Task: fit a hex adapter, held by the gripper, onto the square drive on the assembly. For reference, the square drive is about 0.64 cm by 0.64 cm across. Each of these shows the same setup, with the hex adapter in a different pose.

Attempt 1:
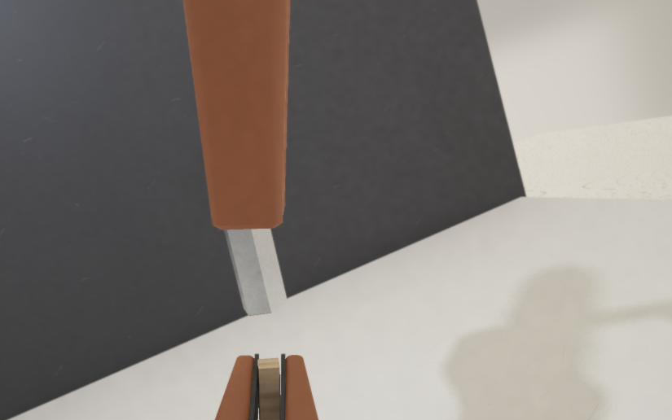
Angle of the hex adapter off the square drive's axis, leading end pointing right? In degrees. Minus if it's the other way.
12
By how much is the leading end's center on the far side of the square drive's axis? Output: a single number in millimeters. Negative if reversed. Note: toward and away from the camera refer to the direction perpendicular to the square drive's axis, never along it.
-3.8
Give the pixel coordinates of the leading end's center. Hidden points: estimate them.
(265, 306)
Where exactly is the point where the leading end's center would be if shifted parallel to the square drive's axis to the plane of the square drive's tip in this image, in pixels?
(267, 369)
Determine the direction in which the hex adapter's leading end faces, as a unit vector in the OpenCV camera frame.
[0.21, 0.96, 0.19]

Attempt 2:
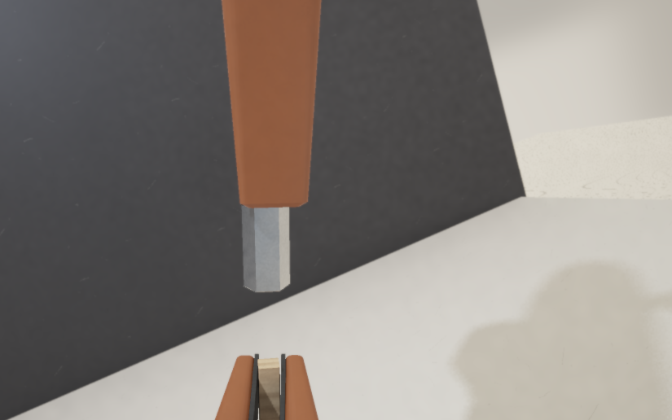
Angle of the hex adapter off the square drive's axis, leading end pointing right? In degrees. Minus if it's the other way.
0
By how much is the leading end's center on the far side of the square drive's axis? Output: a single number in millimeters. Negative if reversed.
0.0
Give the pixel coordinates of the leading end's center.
(267, 285)
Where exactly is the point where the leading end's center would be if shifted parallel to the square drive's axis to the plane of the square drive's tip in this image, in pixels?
(268, 363)
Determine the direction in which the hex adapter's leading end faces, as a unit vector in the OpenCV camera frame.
[0.00, 0.98, 0.18]

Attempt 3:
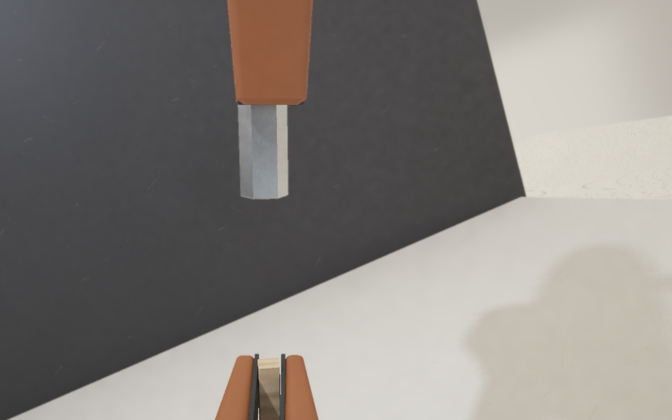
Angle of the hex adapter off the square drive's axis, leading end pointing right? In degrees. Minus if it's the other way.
0
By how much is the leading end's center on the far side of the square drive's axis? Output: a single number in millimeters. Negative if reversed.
0.0
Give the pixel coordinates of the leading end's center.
(264, 195)
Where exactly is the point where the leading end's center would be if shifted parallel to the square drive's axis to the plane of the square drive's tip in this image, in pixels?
(268, 363)
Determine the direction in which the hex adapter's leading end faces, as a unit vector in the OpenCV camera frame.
[0.00, 0.98, 0.18]

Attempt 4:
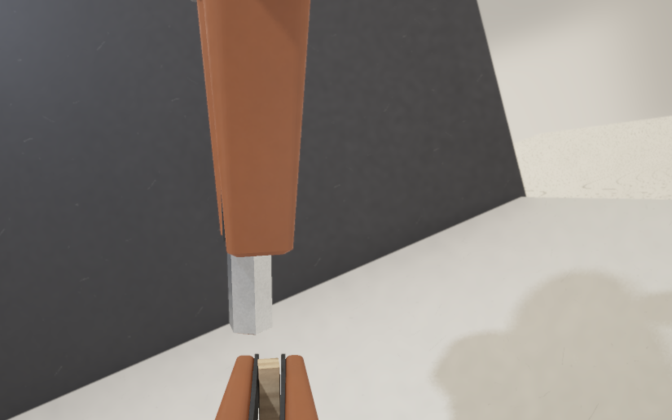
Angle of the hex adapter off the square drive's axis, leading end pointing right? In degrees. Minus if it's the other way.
0
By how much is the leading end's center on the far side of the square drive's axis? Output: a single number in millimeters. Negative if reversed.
2.1
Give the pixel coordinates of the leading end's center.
(250, 326)
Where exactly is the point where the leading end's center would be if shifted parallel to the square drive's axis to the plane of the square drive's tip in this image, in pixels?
(251, 360)
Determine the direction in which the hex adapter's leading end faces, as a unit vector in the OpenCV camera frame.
[0.00, 0.98, 0.18]

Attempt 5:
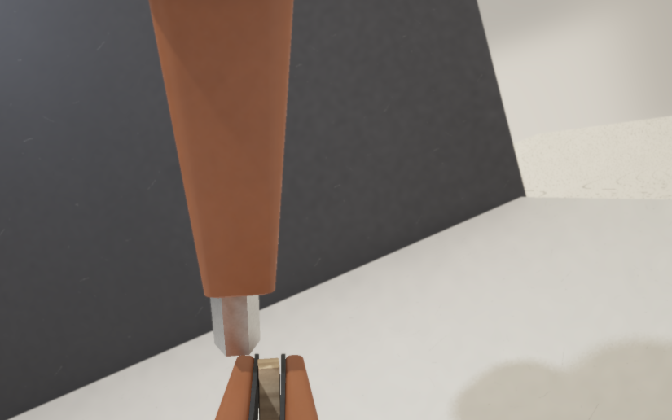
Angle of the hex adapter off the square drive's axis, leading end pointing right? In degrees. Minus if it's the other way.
1
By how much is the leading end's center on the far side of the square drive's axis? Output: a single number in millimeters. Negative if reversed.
-0.6
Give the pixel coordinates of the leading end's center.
(237, 342)
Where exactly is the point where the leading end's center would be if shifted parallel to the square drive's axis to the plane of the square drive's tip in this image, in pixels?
(238, 366)
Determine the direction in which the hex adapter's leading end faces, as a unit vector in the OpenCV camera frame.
[-0.02, 0.89, 0.46]

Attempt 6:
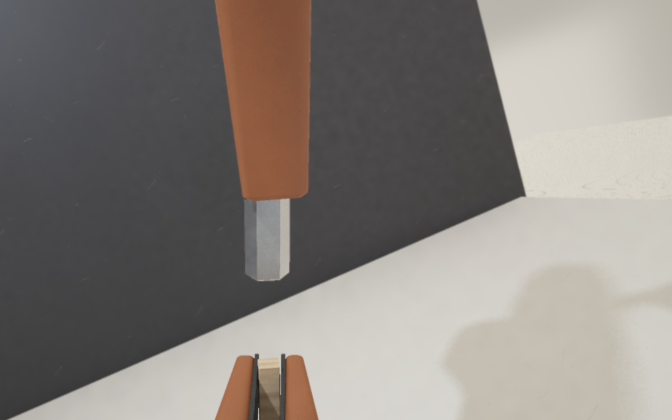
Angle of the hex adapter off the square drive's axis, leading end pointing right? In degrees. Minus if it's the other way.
-1
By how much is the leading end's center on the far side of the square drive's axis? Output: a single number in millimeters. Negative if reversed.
7.1
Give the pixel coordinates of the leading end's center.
(267, 273)
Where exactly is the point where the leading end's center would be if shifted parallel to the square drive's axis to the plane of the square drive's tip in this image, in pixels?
(269, 352)
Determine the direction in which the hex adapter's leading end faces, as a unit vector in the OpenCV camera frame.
[-0.02, 0.97, 0.24]

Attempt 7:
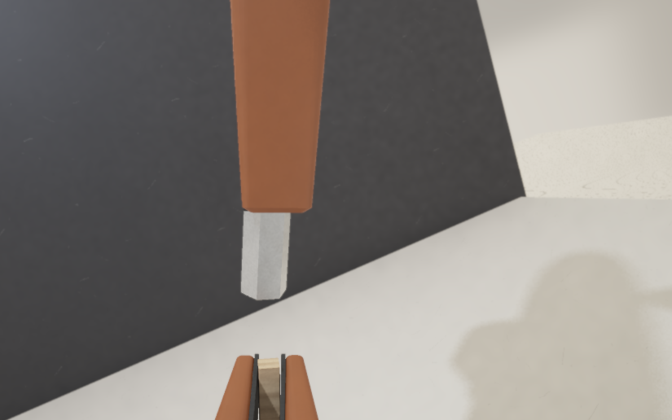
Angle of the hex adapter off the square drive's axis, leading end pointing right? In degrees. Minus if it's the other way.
-4
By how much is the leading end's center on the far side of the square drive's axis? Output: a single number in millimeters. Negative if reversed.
-0.7
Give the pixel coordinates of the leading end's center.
(263, 291)
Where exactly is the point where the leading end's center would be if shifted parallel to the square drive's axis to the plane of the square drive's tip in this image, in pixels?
(265, 364)
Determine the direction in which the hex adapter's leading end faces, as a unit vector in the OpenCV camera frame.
[-0.07, 0.97, 0.24]

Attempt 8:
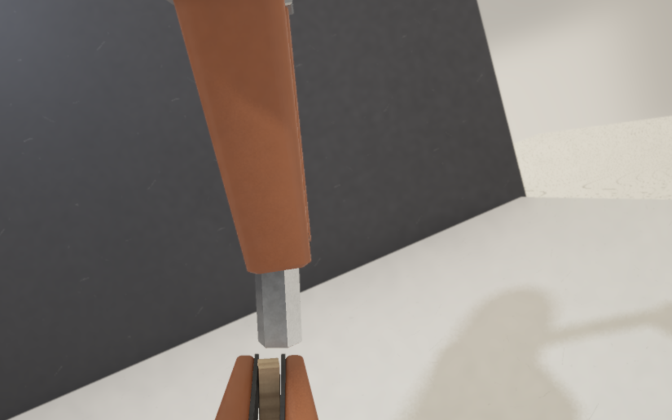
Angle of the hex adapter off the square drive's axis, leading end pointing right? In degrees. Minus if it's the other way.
2
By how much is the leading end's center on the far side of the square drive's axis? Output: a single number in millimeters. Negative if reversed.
0.1
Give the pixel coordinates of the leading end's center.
(280, 342)
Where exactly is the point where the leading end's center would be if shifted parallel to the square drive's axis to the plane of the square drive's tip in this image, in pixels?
(280, 362)
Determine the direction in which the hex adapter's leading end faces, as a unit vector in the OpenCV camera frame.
[0.04, 1.00, 0.05]
